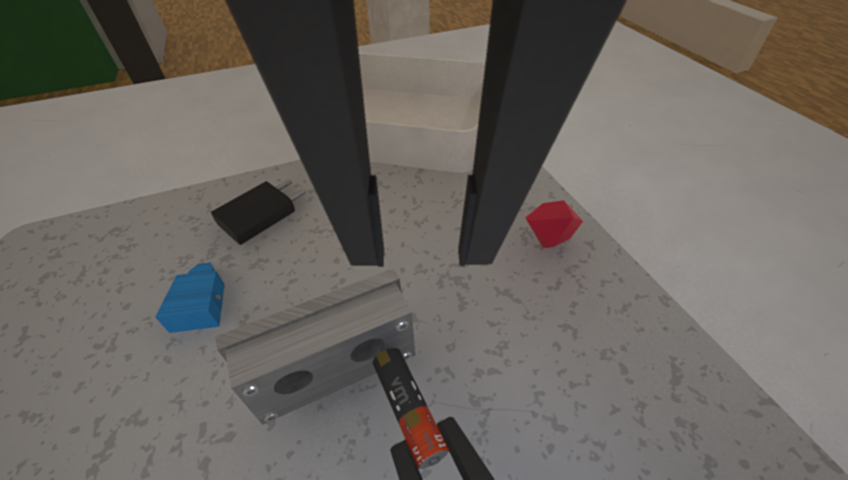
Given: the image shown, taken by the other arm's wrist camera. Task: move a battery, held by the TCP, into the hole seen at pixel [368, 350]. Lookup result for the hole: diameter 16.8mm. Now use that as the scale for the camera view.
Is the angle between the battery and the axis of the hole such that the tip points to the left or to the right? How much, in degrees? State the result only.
0°
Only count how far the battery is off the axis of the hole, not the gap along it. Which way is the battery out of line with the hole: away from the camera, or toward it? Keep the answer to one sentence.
It is out of line away from the camera.
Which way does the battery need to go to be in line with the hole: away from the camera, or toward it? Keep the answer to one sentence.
It needs to go toward the camera.
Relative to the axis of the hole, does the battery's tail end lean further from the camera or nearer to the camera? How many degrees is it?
0°
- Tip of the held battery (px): (386, 356)
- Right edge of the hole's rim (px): (384, 342)
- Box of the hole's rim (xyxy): [350, 338, 385, 361]
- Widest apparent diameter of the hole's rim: 38 px
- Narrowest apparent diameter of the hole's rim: 18 px
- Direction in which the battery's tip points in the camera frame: [-0.44, -0.64, 0.63]
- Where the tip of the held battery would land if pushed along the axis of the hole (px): (385, 354)
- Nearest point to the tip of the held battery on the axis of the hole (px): (369, 353)
